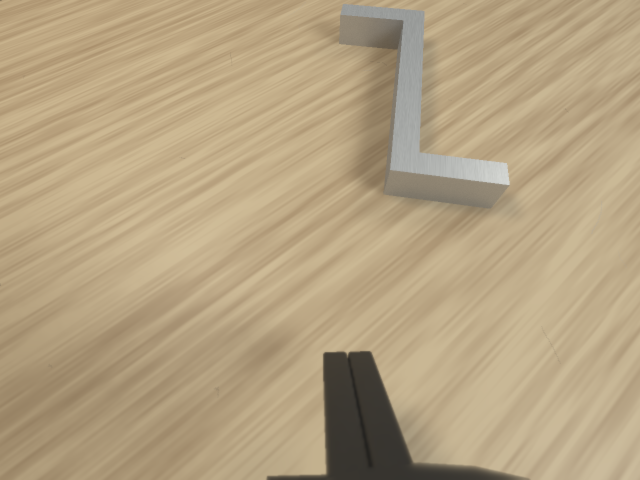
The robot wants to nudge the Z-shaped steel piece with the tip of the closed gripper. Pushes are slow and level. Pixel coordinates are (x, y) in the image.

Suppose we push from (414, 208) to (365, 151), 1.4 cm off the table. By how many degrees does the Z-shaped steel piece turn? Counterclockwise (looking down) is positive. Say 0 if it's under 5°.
-9
